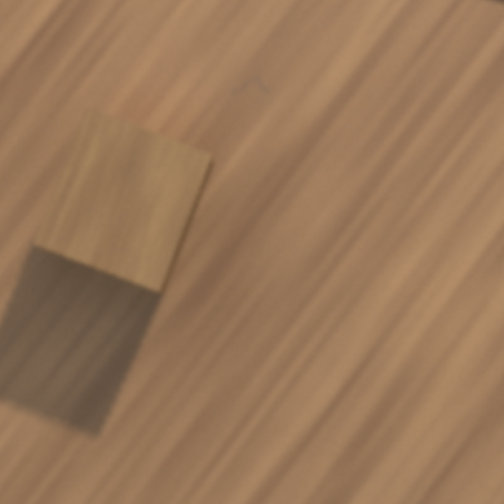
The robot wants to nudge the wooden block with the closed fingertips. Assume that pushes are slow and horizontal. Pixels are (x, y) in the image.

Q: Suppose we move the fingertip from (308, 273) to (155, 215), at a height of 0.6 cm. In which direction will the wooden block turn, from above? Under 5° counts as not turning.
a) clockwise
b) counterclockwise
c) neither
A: c
